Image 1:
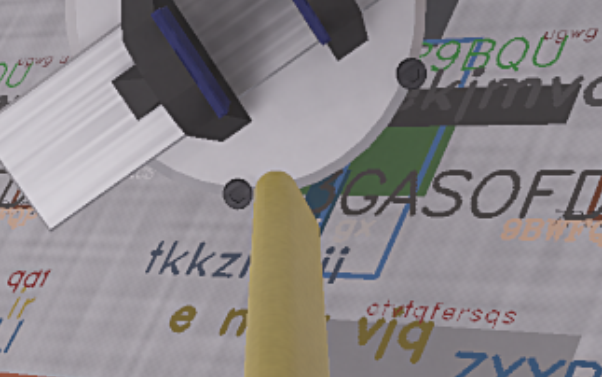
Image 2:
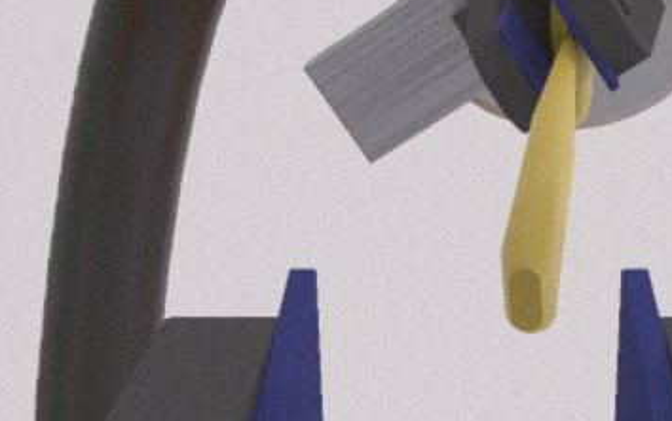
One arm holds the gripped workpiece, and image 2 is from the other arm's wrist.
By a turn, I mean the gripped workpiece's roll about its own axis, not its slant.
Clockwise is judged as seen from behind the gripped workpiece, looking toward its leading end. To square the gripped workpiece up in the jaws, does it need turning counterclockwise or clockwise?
Clockwise
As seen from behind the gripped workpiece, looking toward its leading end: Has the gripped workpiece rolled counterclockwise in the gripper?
Yes
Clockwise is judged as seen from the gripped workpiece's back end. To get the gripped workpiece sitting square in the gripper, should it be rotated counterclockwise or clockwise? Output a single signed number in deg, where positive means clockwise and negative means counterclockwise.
29
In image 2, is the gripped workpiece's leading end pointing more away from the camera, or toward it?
Toward
